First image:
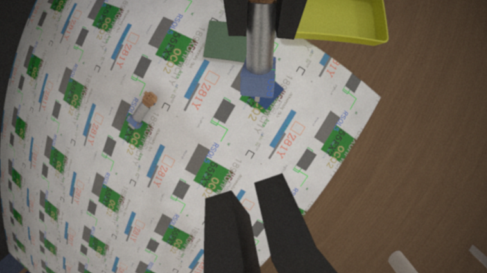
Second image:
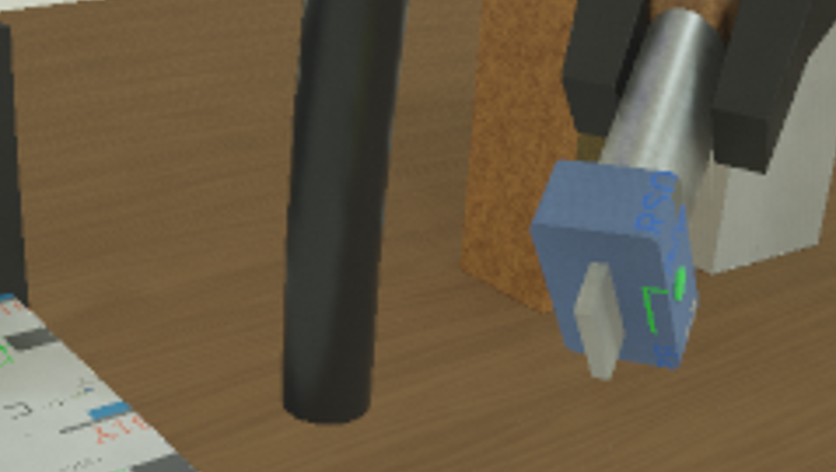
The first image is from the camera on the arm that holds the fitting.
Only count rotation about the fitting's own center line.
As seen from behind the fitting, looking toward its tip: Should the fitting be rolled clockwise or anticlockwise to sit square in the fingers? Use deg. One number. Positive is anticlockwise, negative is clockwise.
8
